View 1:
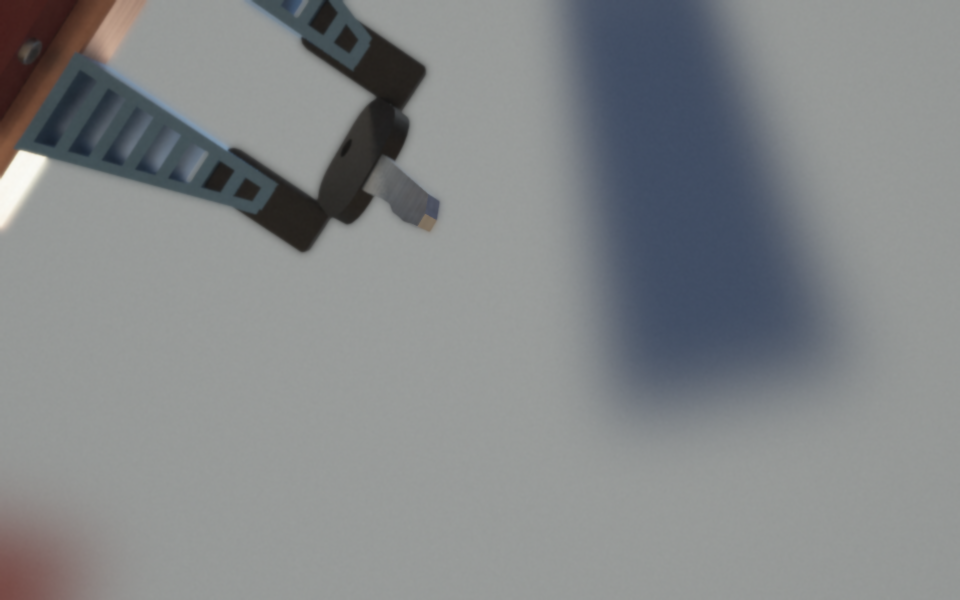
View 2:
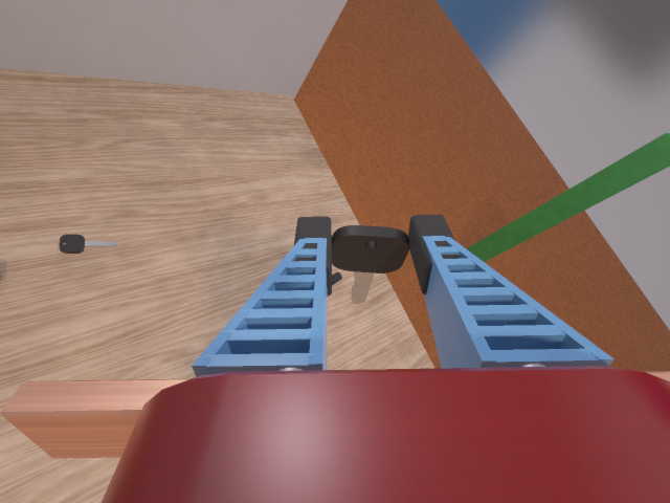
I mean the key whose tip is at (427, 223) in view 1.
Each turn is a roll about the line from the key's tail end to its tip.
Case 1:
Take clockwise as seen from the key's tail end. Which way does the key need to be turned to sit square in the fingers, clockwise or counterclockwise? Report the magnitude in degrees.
Counterclockwise, 4 degrees
